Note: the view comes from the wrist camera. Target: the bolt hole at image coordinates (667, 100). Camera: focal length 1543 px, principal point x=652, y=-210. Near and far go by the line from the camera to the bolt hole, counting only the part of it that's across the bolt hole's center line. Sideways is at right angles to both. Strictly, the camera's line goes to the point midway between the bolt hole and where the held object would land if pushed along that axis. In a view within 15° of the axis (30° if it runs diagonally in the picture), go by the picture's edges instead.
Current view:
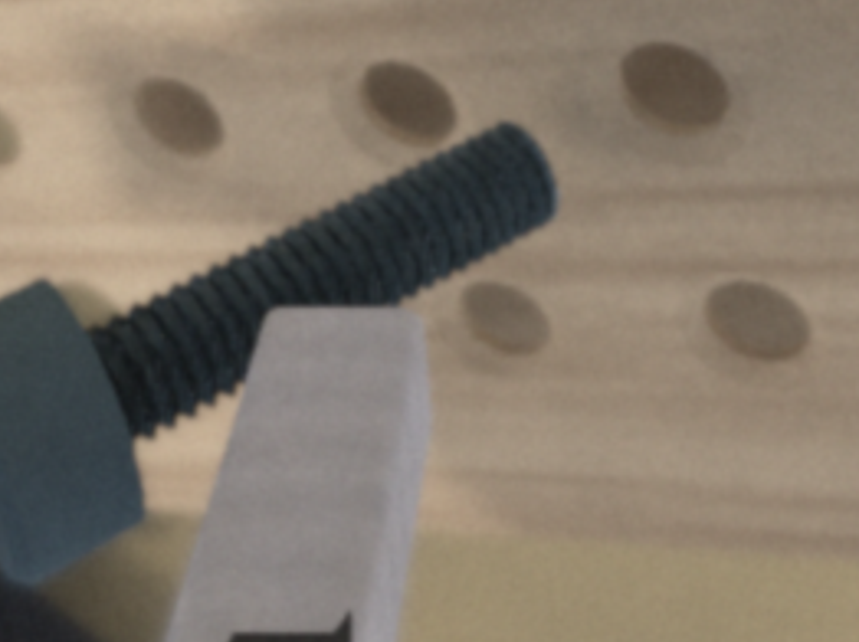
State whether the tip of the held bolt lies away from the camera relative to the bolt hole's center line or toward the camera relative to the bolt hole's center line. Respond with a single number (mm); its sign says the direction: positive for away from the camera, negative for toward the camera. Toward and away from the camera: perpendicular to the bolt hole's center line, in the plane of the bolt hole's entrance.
5.3

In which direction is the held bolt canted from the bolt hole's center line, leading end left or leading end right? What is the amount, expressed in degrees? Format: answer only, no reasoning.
31 degrees right

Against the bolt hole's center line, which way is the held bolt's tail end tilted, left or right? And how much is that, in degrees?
31 degrees left
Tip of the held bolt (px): x=528, y=170
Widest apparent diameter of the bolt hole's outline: 120 px
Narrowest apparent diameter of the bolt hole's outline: 87 px
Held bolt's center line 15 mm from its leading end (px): x=268, y=305
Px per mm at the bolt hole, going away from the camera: 14.0
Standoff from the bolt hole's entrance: 3.8 mm
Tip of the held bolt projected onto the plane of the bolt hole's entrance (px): x=553, y=123
